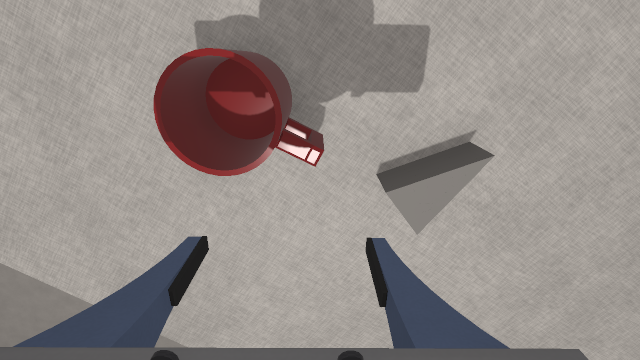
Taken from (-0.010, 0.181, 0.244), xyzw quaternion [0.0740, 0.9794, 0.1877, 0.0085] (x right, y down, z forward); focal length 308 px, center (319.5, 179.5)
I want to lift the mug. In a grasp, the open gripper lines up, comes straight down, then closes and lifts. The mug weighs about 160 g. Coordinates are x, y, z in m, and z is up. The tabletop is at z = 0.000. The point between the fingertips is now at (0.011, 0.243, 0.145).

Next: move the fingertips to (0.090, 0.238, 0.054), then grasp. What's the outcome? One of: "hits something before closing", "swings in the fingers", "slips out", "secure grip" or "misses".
misses

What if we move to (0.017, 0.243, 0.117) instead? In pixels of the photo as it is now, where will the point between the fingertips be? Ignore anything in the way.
(279, 210)

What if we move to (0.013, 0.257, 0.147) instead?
(288, 278)

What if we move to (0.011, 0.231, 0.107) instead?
(289, 177)

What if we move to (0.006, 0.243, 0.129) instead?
(303, 220)

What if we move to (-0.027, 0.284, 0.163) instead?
(405, 350)

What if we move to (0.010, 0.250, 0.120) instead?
(296, 223)

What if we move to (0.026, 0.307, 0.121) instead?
(285, 323)

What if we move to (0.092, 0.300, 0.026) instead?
(215, 232)
